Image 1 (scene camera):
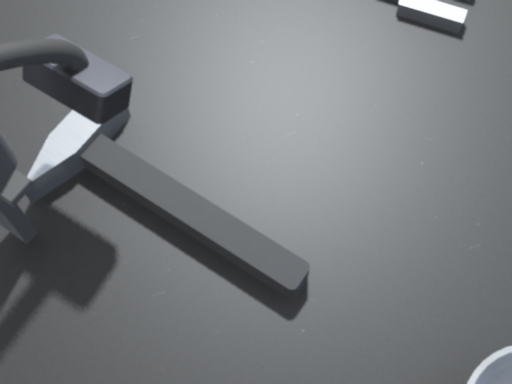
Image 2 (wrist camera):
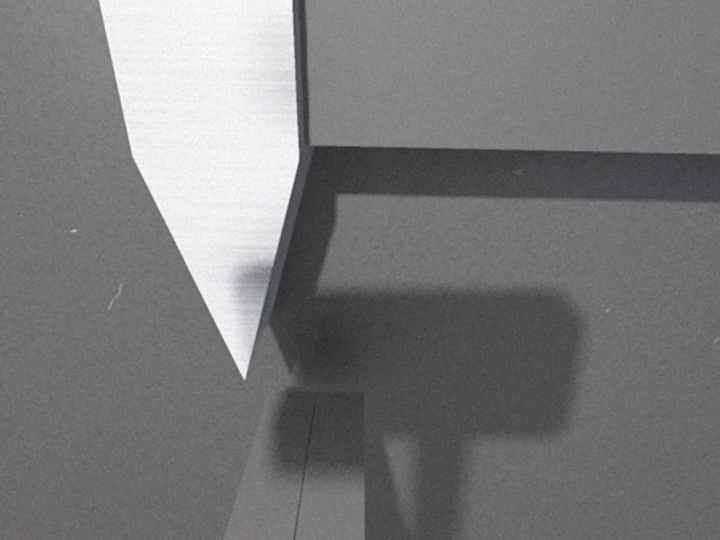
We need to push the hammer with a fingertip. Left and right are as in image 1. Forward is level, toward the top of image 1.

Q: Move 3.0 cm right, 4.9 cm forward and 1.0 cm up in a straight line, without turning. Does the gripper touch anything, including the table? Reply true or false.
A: true
